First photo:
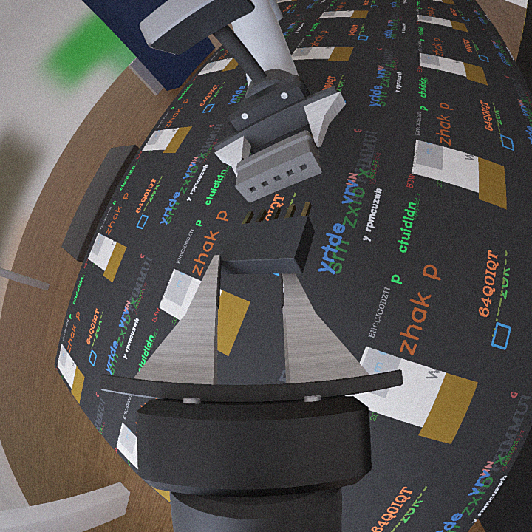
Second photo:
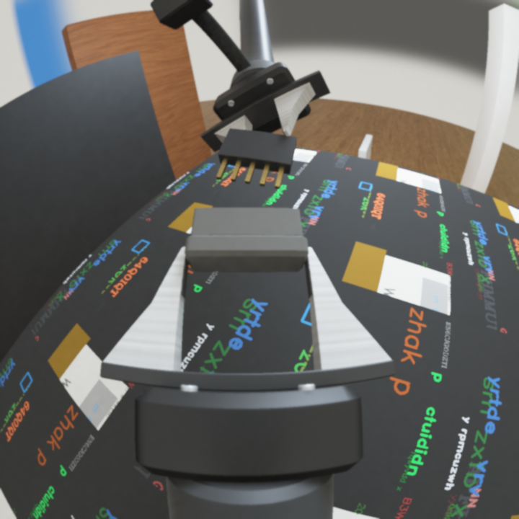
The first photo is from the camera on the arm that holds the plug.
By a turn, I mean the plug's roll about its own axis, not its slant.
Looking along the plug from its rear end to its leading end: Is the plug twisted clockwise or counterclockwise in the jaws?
Counterclockwise
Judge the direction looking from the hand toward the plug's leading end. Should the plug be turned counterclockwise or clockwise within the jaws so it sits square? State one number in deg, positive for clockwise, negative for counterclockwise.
30
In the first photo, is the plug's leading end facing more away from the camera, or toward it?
Away
